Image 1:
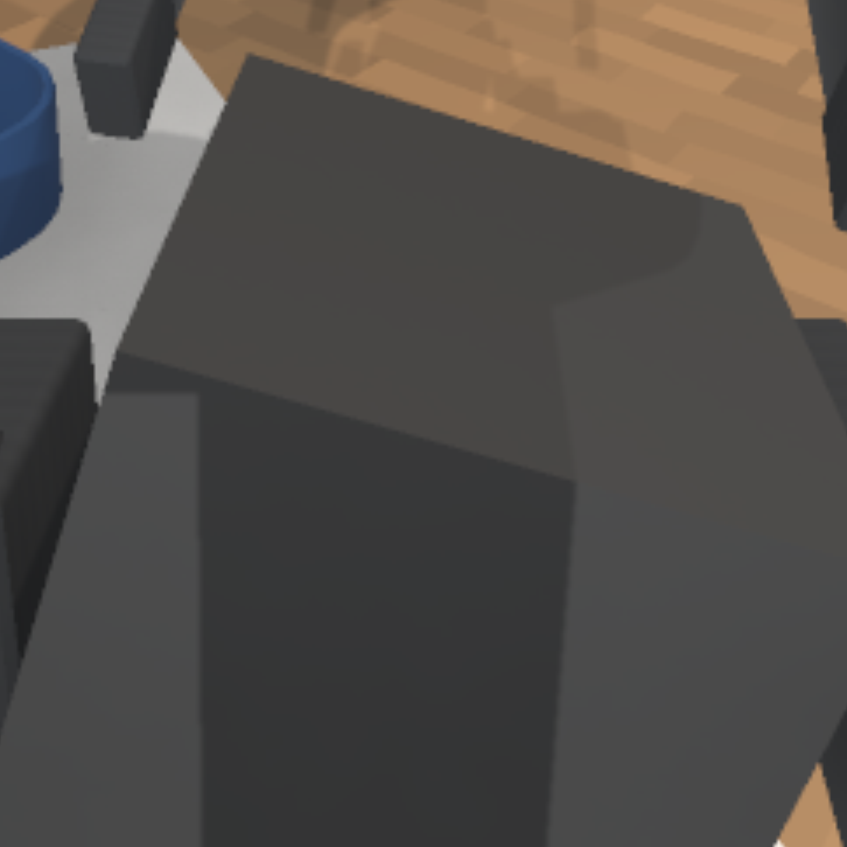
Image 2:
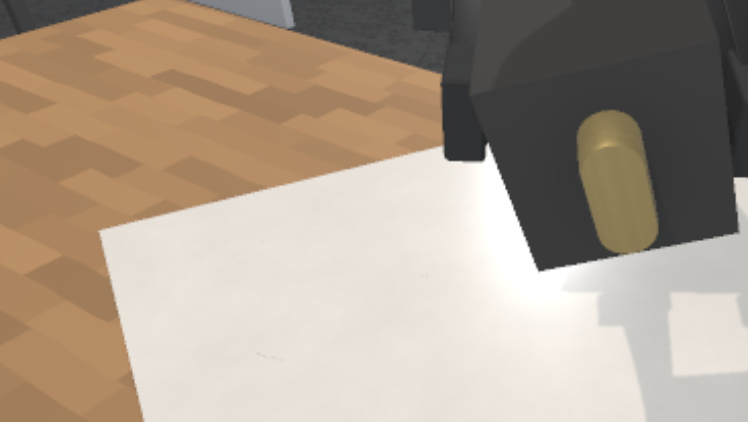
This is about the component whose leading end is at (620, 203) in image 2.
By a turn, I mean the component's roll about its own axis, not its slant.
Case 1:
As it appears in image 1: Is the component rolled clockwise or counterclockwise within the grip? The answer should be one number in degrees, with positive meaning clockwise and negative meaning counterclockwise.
18
